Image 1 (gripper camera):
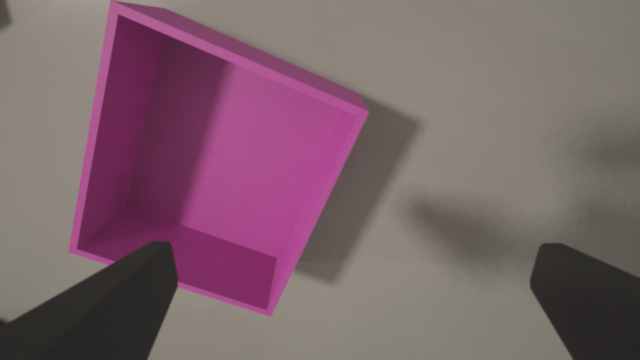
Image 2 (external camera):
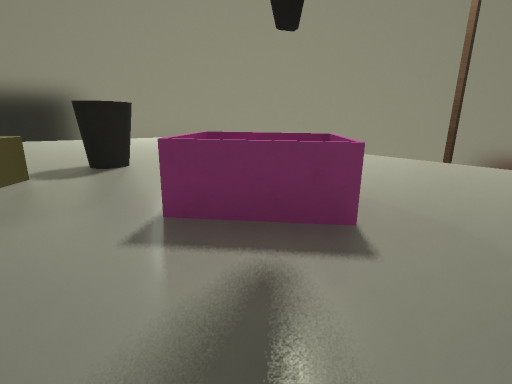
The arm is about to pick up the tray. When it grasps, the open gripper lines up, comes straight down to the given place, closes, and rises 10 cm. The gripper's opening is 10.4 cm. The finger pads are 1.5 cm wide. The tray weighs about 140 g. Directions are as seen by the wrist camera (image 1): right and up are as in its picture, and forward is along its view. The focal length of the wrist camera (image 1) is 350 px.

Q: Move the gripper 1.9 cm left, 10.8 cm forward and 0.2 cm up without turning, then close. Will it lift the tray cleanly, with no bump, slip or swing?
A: Yes

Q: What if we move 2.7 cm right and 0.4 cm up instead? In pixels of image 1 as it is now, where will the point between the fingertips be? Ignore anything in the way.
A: (446, 250)

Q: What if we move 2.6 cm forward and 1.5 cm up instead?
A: (347, 205)

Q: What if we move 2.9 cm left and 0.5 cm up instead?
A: (255, 244)

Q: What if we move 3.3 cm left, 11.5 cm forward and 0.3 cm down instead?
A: (283, 224)

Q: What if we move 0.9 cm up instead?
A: (354, 231)
